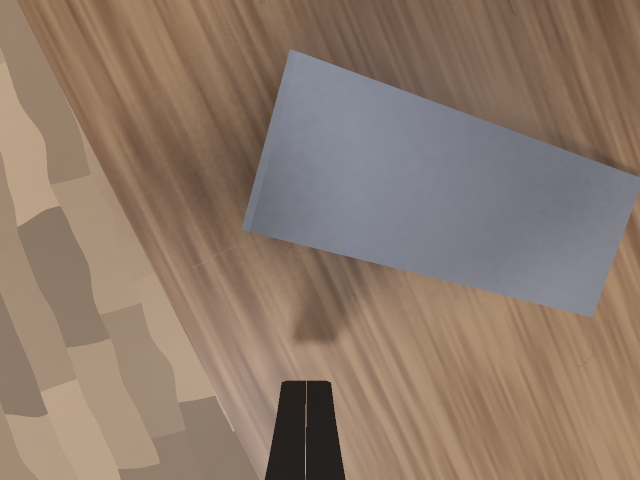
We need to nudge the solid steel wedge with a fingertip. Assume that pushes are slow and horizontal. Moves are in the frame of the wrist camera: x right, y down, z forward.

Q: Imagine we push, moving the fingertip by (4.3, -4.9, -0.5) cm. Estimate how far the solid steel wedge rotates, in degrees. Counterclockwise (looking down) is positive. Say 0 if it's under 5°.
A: 25
